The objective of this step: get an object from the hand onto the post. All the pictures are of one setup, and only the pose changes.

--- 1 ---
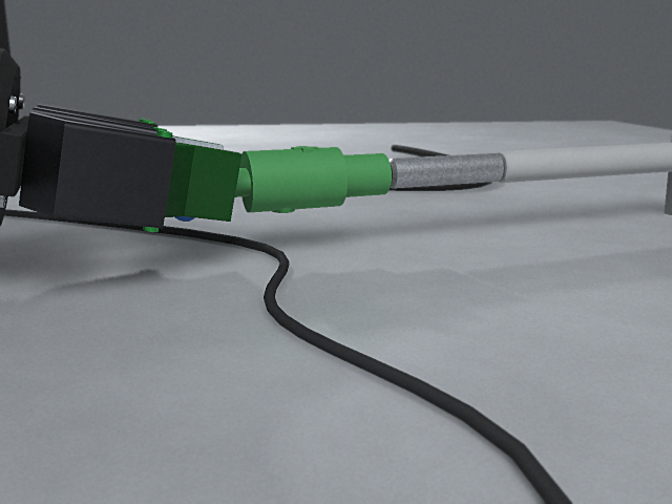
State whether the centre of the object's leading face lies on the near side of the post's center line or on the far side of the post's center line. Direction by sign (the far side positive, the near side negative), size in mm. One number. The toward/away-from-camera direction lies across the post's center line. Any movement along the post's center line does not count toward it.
0
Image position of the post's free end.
(388,173)
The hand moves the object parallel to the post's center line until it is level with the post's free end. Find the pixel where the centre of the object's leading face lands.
(388,173)

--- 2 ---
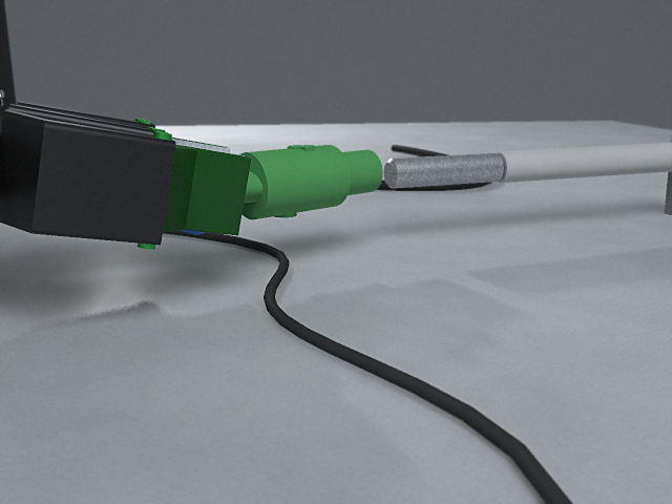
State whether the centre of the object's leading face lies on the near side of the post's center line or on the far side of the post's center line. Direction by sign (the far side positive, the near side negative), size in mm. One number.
-4
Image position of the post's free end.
(388,173)
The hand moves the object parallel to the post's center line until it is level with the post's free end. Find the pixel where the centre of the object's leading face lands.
(392,169)

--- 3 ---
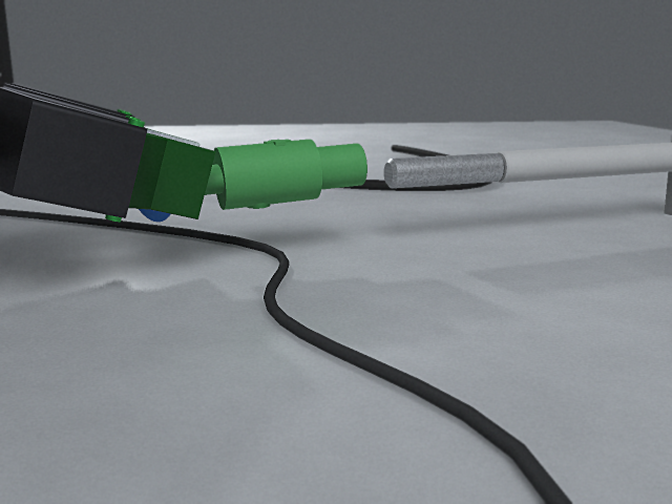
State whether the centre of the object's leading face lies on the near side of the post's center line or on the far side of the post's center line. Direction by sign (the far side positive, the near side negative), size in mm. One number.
-1
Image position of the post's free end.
(388,173)
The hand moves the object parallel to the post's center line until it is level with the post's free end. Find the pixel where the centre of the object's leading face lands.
(388,162)

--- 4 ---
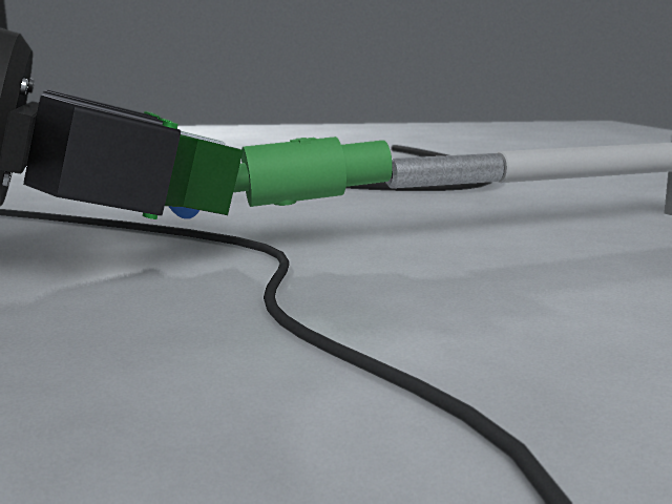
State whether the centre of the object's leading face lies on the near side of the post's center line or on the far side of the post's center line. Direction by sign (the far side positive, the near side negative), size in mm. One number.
-1
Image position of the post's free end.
(388,173)
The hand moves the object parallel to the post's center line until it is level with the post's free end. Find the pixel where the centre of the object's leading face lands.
(388,160)

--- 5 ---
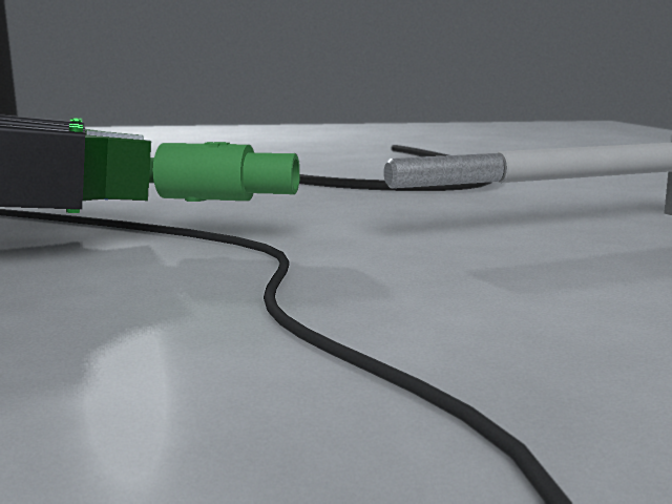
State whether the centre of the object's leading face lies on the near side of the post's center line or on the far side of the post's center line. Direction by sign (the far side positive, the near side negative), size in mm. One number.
+13
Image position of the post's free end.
(388,173)
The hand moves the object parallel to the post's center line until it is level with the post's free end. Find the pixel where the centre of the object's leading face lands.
(374,169)

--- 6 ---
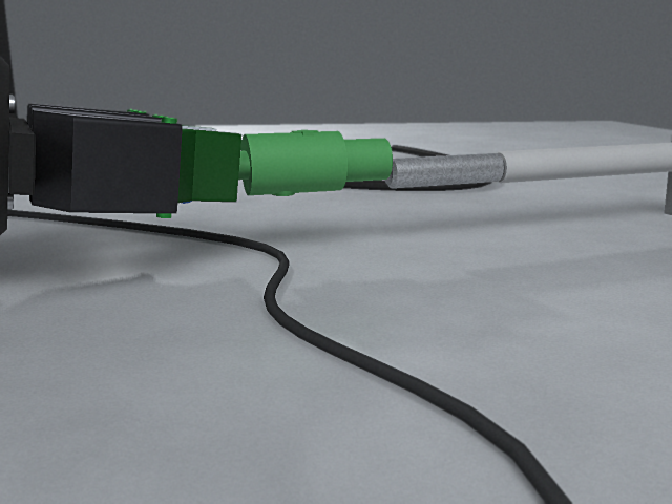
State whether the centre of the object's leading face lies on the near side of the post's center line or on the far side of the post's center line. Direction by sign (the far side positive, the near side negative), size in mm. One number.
-1
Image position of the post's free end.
(388,173)
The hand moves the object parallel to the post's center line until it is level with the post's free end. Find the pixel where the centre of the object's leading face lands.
(388,158)

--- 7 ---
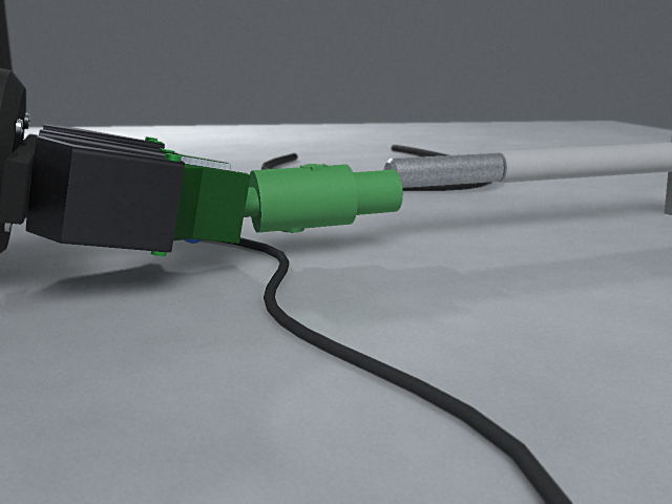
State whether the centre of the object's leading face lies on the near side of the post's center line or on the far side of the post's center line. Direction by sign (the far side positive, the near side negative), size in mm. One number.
-7
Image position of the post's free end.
(388,173)
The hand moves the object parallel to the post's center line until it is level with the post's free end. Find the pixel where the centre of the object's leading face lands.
(396,190)

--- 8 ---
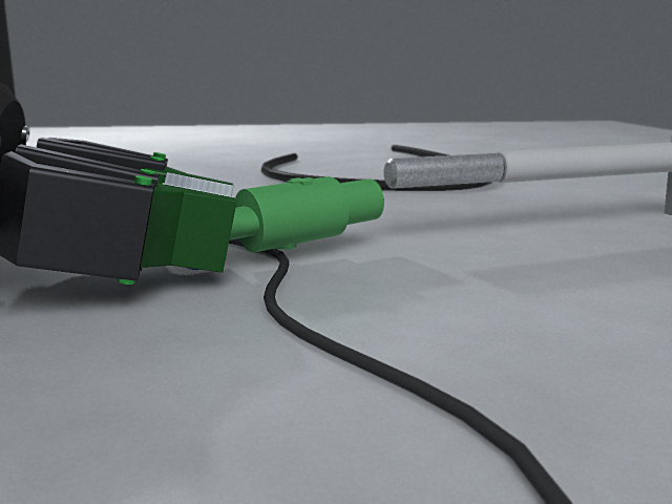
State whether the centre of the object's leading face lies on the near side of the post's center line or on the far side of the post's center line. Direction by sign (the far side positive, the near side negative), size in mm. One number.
+2
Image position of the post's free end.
(388,173)
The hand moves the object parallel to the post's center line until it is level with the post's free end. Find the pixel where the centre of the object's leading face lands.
(387,198)
